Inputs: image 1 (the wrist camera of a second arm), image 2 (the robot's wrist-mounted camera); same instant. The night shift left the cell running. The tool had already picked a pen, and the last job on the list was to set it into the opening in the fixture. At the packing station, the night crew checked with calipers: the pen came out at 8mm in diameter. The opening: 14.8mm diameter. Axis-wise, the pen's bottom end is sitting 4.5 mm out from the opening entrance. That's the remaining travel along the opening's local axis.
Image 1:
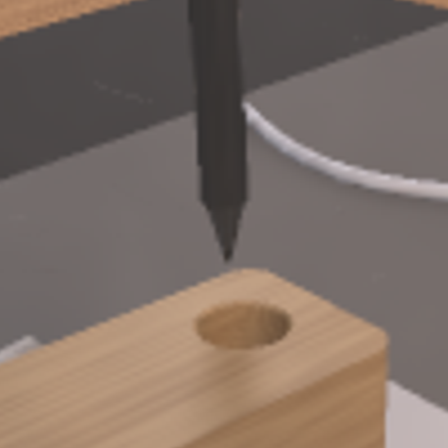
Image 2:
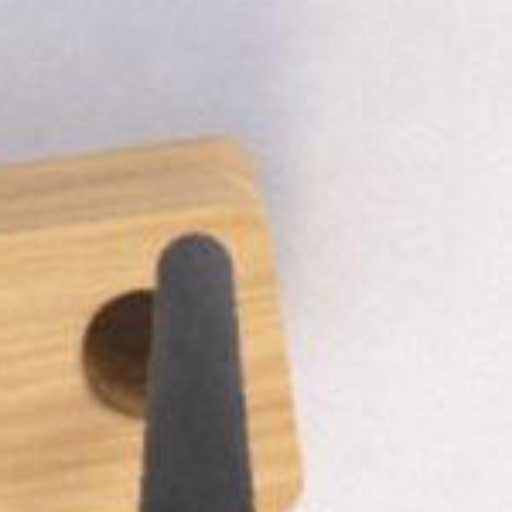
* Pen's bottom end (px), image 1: [228, 262]
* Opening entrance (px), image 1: [242, 324]
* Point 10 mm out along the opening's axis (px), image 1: [241, 268]
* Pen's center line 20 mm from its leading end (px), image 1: [222, 150]
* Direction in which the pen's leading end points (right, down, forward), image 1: [0.04, 0.90, 0.44]
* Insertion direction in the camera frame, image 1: [0.02, 0.89, 0.45]
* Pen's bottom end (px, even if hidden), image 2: [194, 251]
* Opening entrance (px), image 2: [148, 355]
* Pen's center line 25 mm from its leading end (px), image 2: [194, 296]
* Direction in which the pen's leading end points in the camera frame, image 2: [0.01, -0.12, 0.99]
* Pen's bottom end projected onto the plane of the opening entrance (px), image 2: [194, 243]
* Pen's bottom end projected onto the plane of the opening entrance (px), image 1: [229, 286]
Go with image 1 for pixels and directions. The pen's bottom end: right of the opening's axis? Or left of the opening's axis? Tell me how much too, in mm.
2.1 mm left
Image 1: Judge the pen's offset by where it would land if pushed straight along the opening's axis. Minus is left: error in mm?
-2.1 mm
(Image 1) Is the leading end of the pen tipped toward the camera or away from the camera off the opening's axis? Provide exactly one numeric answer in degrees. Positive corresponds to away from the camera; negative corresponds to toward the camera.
-0.6
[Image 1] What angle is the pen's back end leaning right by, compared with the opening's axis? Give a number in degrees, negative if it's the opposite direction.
-1.1
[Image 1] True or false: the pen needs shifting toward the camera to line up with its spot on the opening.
True
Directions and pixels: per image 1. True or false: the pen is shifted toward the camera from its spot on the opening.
False
